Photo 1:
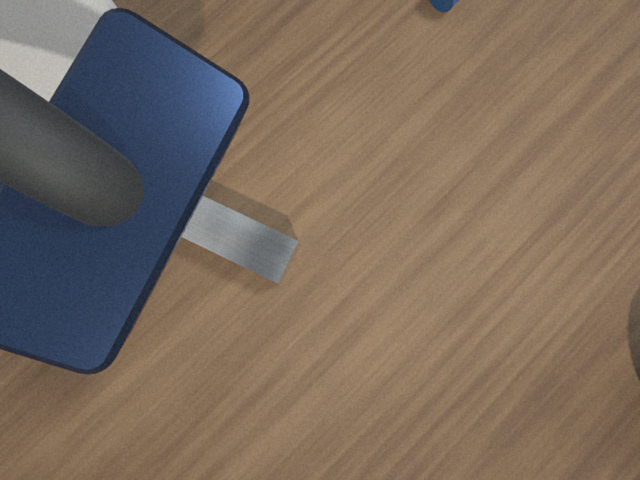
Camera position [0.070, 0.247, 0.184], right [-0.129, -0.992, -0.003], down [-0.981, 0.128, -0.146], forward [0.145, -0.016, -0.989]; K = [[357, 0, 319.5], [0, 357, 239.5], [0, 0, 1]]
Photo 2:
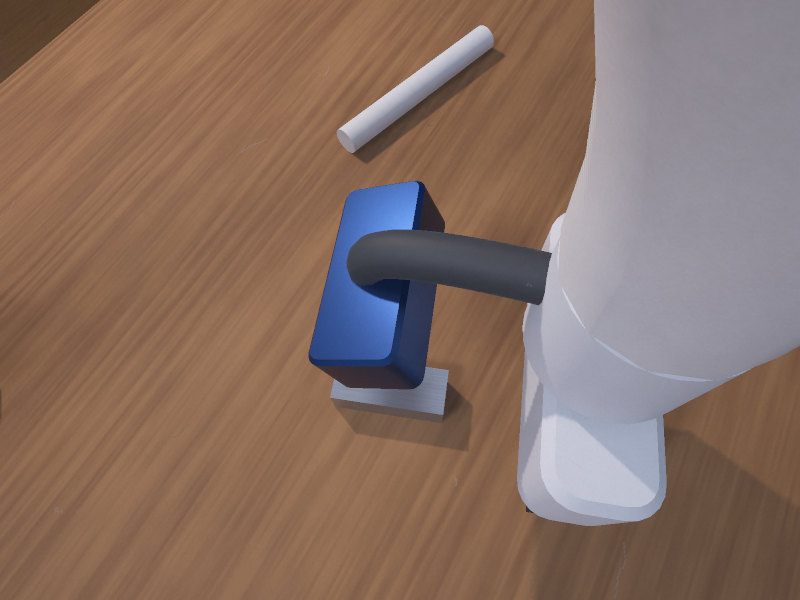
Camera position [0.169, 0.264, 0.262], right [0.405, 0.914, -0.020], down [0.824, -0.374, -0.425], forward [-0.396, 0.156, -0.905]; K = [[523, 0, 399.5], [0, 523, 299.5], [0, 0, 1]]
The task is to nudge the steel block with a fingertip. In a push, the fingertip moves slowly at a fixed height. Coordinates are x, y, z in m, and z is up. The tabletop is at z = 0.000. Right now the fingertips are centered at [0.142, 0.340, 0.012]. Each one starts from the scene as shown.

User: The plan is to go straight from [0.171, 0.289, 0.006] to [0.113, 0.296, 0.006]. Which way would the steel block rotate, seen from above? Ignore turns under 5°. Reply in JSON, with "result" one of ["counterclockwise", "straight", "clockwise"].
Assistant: {"result": "counterclockwise"}

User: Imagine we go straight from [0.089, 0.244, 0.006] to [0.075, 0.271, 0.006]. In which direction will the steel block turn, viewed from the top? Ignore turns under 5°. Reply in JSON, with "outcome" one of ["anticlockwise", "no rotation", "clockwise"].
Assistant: {"outcome": "clockwise"}

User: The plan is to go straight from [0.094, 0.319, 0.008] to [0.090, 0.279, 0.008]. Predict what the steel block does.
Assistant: It slides, and turns counterclockwise by about 10° (seen from above).
